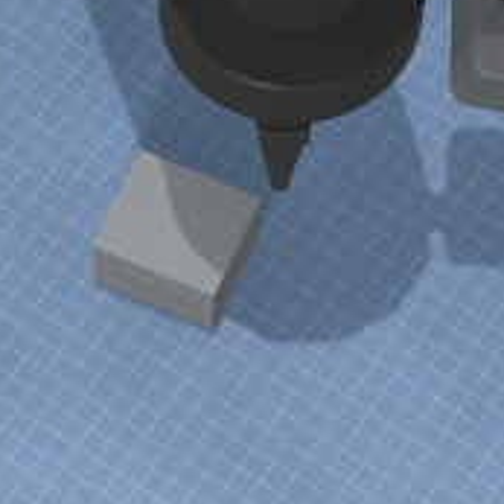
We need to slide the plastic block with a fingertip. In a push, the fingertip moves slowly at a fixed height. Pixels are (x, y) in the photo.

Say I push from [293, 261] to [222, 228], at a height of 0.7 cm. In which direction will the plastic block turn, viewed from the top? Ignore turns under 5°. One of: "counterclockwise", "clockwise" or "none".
counterclockwise
